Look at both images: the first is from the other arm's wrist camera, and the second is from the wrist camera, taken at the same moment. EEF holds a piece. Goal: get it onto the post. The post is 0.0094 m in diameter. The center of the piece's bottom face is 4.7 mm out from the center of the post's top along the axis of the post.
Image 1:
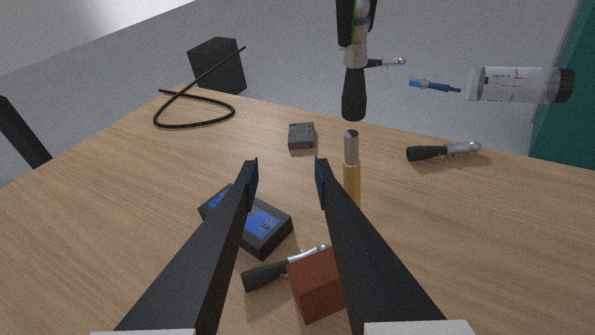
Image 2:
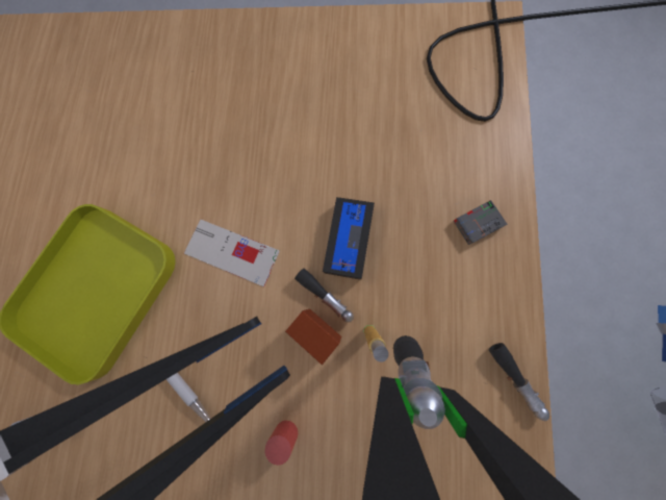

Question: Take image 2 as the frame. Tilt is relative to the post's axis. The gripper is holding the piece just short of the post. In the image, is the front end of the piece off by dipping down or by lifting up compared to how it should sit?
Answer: up

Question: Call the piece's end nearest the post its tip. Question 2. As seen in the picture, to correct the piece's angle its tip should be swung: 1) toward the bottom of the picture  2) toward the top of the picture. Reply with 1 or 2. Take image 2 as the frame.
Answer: 1

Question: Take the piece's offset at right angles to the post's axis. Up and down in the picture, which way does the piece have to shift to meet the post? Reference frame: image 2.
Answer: Down

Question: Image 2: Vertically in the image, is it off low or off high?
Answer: High

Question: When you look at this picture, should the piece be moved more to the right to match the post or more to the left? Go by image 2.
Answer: left

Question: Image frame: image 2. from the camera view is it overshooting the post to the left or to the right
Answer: to the right

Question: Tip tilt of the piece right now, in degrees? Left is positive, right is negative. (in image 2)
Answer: -7°

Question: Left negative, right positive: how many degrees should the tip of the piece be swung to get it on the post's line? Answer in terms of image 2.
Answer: -7°
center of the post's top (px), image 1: [351, 133]
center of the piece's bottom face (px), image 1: [353, 114]
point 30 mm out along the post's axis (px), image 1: [350, 89]
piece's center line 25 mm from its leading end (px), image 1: [354, 81]
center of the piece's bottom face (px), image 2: [406, 348]
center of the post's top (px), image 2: [381, 354]
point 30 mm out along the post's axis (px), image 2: [387, 367]
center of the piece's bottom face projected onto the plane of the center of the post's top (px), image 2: [404, 347]
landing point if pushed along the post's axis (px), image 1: [353, 120]

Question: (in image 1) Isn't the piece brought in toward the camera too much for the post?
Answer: No

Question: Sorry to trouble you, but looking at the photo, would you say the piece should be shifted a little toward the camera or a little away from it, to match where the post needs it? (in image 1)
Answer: toward
